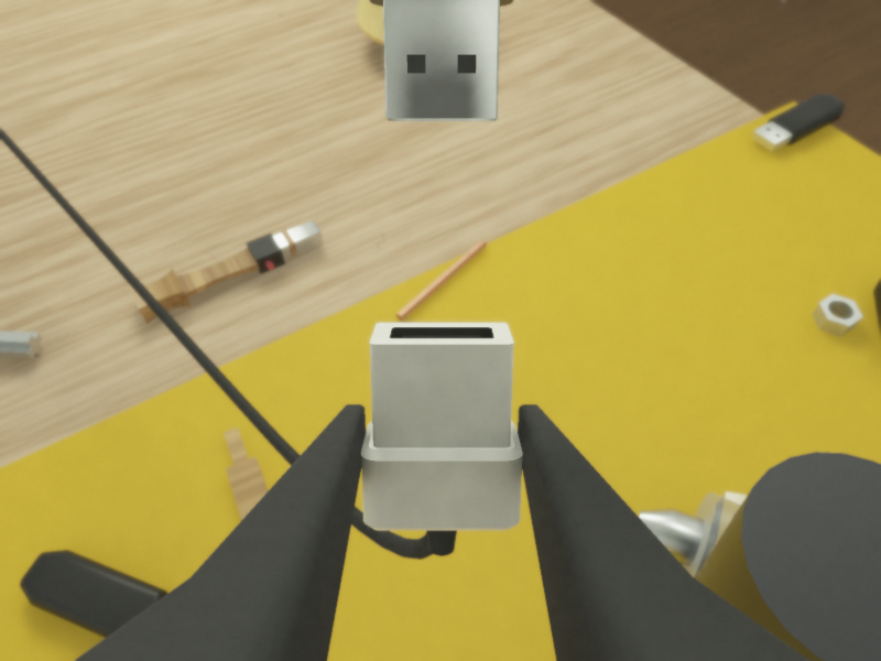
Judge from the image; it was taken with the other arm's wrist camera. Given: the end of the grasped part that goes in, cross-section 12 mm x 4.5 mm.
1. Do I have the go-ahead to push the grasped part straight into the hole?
Yes. It's lined up and straight, so guide it straight in.
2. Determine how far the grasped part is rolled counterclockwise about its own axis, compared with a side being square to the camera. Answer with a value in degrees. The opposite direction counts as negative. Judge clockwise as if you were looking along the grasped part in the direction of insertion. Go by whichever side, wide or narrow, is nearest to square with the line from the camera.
0
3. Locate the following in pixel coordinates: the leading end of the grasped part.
(441, 121)
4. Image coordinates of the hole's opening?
(441, 332)
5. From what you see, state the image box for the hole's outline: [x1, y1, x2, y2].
[388, 327, 494, 338]
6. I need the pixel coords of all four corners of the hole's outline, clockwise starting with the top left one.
(391, 327), (491, 327), (494, 338), (388, 338)
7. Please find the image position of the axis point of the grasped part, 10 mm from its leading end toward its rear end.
(441, 22)
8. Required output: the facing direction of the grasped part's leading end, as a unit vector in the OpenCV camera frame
[0.00, 0.96, 0.29]
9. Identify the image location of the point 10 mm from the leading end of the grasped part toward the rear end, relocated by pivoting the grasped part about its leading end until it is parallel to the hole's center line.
(441, 22)
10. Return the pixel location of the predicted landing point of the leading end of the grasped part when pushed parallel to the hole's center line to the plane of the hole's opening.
(441, 332)
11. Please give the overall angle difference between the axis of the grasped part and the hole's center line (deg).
0
